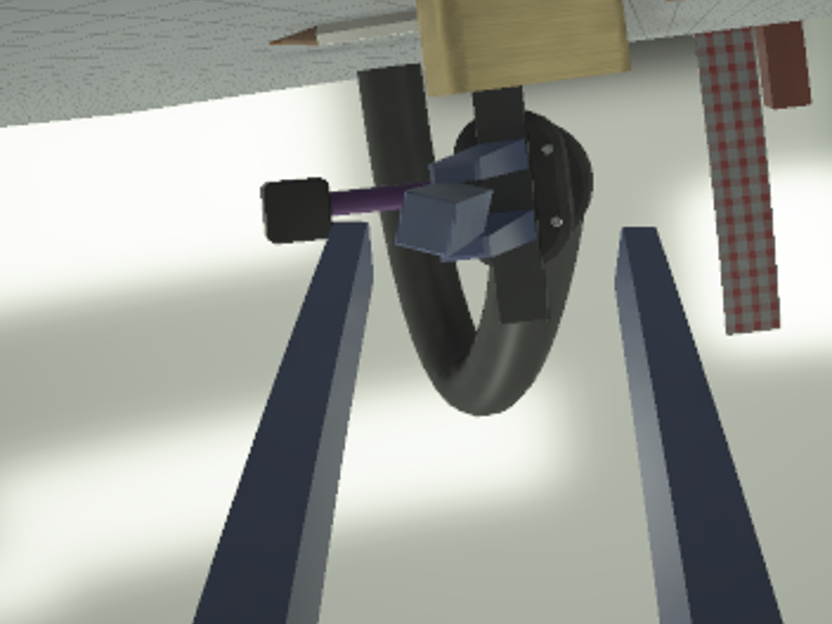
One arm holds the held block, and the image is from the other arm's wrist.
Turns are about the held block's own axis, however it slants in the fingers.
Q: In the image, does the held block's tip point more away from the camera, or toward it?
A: Toward
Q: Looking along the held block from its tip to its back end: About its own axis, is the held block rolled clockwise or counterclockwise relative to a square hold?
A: Clockwise
